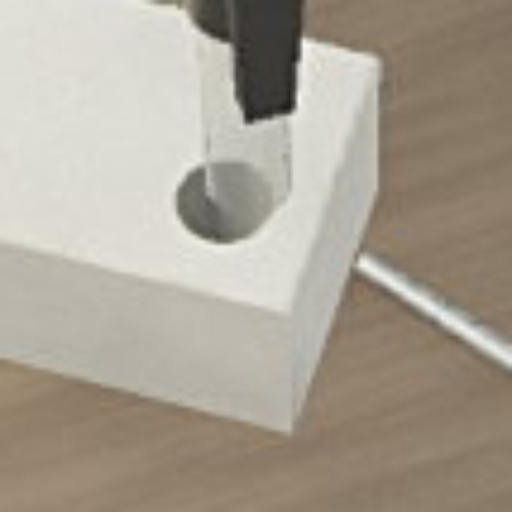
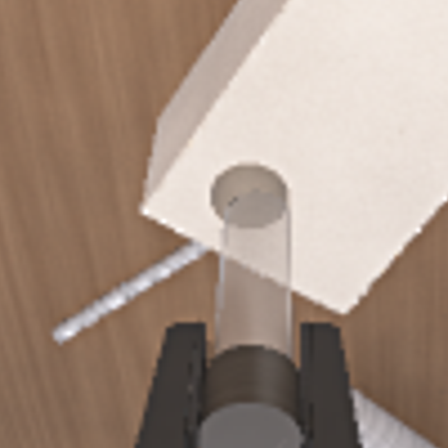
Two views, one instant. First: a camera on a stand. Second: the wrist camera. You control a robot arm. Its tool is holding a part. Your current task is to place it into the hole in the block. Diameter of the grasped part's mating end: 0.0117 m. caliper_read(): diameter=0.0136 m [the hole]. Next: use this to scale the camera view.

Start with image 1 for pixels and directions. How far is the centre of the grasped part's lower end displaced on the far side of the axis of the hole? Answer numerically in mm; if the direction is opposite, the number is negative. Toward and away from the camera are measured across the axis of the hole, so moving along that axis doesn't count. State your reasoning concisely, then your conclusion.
Image 1: tip at (249, 185), hole at (224, 201)
Image 2: tip at (257, 216), hole at (249, 197)
Let g be the gap along the axis, d the offset away from image 1's camera, and s the offset to the right in image 1
s ≈ 3.6 mm
In image 1 it looks 1.9 mm out along the axis: 0.55 g + 0.83 d - 0.01 s = 1.9
In image 2 it looks 1.6 mm across the axis (right is positive): 0.99 d - 0.16 s = 1.6
Solving: g = 0.2 mm, d = 2.2 mm
Answer: 2.2
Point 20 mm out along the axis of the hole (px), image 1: (218, 114)
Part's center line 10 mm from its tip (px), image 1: (247, 142)
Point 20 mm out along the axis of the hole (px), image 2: (245, 268)
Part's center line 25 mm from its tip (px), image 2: (254, 309)
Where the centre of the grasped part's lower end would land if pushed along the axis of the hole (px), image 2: (257, 216)
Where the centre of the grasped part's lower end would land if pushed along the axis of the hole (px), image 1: (249, 185)
